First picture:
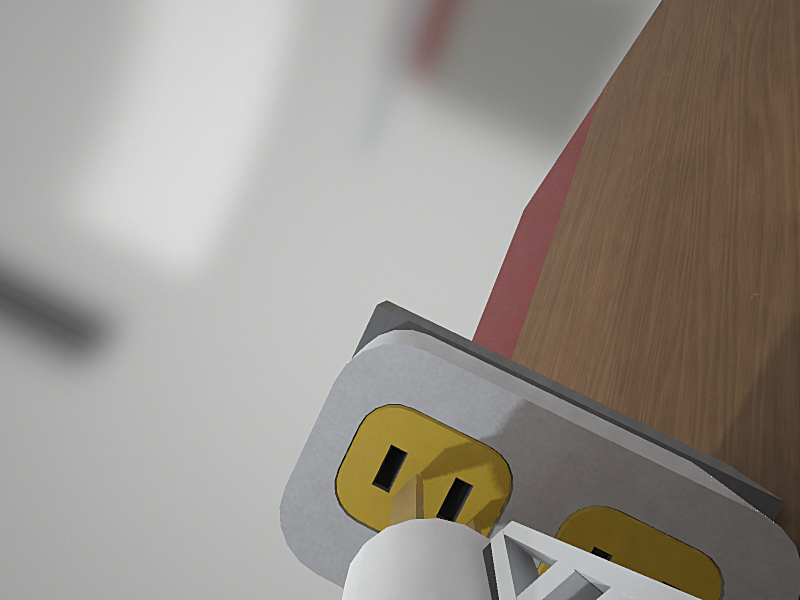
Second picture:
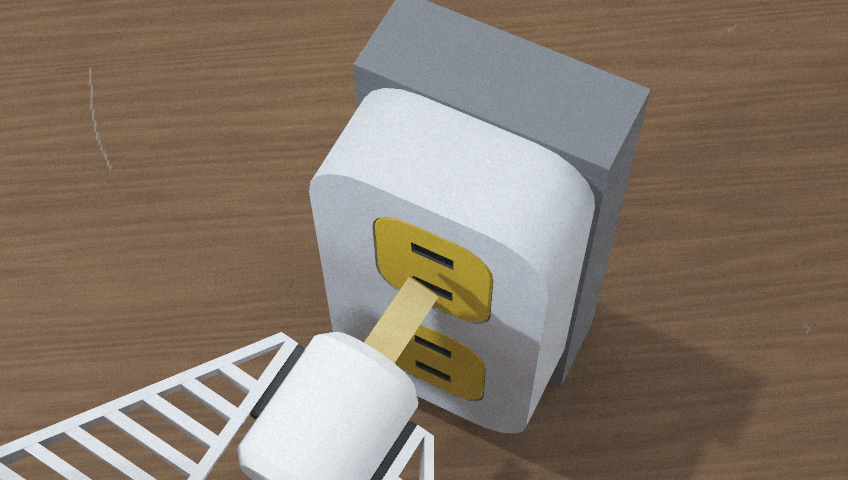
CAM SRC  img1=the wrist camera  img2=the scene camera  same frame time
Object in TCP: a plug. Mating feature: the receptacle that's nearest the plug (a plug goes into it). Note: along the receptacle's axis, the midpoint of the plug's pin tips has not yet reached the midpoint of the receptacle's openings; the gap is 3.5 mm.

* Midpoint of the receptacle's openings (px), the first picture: (422, 485)
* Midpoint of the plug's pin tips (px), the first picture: (435, 509)
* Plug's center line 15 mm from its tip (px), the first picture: (440, 585)
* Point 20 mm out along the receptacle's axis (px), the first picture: (416, 560)
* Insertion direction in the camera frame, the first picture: [0.09, -0.06, 0.99]
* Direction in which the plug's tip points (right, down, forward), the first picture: [0.04, -0.19, 0.98]
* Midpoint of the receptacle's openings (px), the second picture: (432, 272)
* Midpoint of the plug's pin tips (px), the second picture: (418, 293)
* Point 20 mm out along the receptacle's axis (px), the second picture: (380, 364)
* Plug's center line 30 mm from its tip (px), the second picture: (325, 431)
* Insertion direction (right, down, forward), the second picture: [0.45, -0.79, 0.42]
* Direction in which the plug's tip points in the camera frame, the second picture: [0.54, -0.79, 0.31]
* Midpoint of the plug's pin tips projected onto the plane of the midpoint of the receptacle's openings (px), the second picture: (426, 278)
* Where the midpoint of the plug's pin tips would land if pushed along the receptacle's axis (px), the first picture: (435, 498)
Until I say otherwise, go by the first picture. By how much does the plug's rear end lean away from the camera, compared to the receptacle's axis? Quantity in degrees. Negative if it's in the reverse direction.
7
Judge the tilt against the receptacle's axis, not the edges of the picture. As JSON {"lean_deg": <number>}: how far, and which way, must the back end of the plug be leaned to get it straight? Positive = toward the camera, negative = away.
{"lean_deg": 7}
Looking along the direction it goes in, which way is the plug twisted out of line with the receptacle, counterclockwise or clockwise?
It's twisted 16° clockwise out of line.
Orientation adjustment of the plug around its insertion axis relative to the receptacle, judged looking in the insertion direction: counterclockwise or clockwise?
counterclockwise
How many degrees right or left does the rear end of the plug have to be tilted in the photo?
3° left.
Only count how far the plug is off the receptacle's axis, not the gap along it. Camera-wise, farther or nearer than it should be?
Farther
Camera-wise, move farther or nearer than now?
Nearer
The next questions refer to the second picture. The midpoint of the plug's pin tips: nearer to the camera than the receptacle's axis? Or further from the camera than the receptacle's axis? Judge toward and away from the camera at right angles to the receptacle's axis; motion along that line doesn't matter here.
Further
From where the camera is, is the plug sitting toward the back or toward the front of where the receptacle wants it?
back
